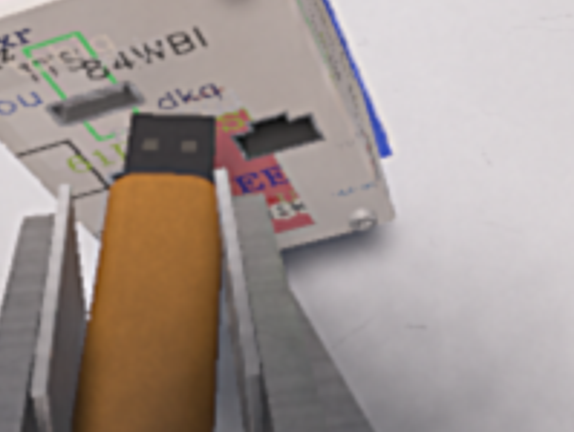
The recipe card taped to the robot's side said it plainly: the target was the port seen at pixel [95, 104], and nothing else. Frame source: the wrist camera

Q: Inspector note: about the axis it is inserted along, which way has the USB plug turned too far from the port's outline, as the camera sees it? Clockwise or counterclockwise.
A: clockwise

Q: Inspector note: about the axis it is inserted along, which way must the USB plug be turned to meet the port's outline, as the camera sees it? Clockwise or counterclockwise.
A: counterclockwise

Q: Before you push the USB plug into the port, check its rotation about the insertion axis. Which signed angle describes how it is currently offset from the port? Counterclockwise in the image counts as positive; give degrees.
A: -18°

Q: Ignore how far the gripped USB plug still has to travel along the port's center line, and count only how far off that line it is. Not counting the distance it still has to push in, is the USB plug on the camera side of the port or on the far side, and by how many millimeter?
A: On the camera side, 3 mm.

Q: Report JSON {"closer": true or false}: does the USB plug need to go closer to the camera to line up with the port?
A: {"closer": false}

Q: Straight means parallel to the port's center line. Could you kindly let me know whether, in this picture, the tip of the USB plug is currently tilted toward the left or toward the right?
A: The tip is tilted toward the right.

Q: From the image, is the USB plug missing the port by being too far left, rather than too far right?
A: No

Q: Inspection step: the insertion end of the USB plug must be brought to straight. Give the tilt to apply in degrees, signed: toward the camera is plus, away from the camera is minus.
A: 6°

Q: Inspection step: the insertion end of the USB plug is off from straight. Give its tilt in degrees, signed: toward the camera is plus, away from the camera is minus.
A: -6°

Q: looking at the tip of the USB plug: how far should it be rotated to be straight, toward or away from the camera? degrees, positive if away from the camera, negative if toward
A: -6°
